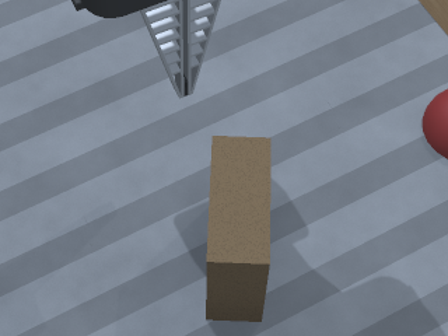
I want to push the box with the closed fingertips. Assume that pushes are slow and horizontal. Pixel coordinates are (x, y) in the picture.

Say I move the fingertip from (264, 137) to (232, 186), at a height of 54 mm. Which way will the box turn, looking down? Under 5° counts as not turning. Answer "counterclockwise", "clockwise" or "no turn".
counterclockwise
